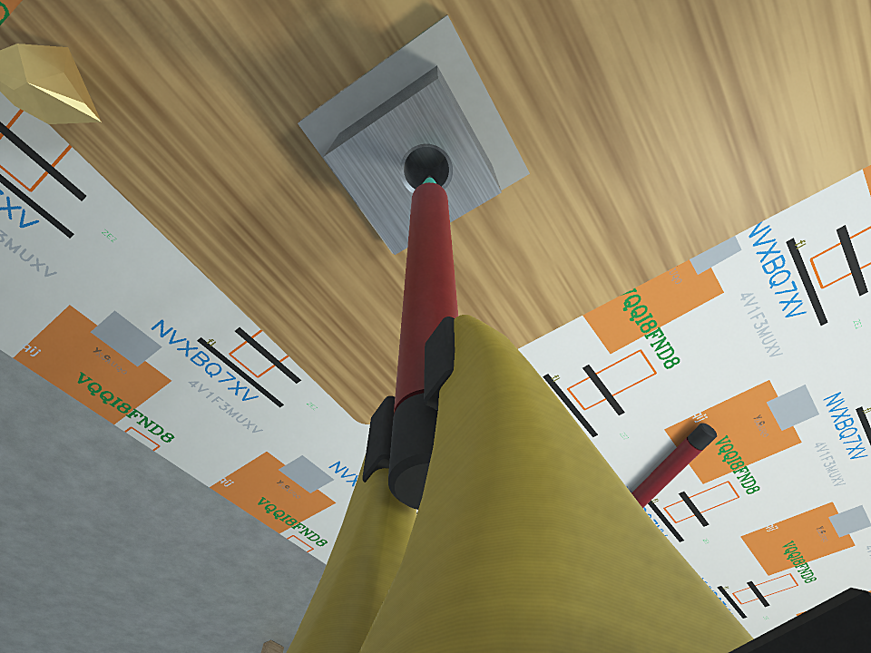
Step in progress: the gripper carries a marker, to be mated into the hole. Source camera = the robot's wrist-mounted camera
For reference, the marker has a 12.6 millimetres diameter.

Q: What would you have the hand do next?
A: It's lined up and straight, so guide it straight in.

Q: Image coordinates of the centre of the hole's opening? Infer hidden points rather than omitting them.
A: (426,171)

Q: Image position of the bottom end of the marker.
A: (429,177)

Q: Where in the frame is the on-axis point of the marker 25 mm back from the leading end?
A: (429,198)

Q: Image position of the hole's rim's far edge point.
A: (425,193)

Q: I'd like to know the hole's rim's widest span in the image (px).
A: 46

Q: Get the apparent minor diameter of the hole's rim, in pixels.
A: 45

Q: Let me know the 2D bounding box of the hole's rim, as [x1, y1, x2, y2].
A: [403, 147, 449, 193]

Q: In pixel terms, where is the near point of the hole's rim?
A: (426,147)

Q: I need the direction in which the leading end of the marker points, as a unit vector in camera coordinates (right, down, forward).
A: [-0.01, -0.55, 0.84]

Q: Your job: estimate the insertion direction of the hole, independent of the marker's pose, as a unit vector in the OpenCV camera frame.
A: [0.00, -0.55, 0.84]

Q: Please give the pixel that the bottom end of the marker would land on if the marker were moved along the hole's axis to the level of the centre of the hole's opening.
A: (429,173)

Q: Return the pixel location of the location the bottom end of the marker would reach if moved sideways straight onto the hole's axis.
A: (426,174)
